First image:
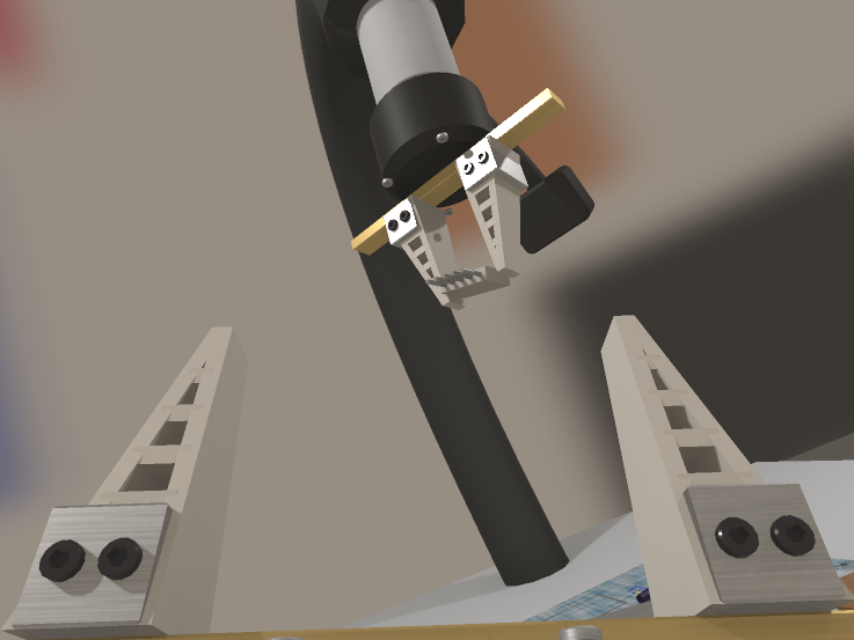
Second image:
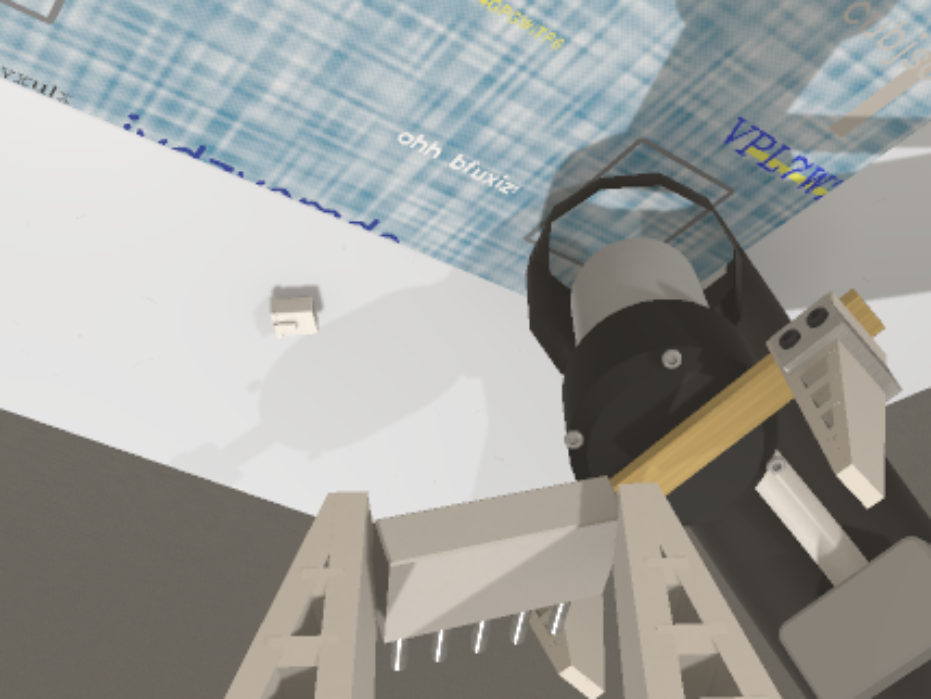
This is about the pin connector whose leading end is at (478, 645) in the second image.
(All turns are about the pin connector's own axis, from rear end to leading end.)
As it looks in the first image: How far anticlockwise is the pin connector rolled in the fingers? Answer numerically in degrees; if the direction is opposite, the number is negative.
-17
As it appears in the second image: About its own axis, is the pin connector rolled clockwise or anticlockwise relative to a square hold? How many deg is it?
Anticlockwise, 17°
